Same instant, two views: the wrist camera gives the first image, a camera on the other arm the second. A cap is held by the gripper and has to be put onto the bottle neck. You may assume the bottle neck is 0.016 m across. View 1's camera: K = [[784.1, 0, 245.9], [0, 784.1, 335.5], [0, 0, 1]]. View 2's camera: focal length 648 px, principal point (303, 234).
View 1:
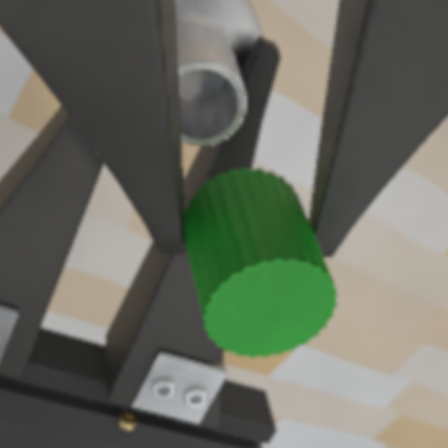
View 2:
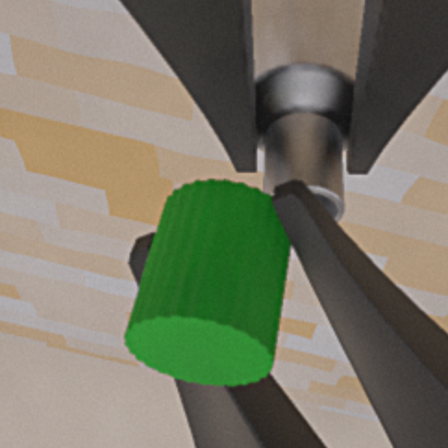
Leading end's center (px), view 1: (242, 218)

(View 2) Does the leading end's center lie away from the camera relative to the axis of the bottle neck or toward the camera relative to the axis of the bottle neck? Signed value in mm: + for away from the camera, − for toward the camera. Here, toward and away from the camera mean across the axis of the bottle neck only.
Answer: -12.1
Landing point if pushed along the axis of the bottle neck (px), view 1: (235, 188)
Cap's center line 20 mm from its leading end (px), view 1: (266, 293)

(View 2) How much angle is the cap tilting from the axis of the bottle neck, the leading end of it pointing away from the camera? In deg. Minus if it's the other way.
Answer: 3

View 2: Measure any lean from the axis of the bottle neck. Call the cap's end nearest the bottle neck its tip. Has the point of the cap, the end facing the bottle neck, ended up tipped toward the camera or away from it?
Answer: Away from it

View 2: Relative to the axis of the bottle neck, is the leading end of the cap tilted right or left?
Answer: Right

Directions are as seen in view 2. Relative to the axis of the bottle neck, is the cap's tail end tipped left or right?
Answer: Left

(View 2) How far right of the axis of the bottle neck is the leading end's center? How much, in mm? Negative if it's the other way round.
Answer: -13.3

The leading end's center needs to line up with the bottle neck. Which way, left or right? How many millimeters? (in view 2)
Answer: Right, 13.3 mm
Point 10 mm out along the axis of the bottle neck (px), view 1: (206, 130)
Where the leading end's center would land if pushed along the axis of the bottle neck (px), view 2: (232, 170)
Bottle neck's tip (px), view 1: (201, 105)
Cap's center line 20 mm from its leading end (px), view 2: (204, 329)
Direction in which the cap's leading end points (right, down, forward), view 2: [0.11, -0.80, 0.59]
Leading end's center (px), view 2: (228, 222)
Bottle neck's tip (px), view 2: (303, 212)

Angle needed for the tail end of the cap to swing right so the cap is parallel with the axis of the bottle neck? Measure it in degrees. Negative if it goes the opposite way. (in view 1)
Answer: -3

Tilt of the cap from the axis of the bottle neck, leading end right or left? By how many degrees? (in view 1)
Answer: Left, 3°
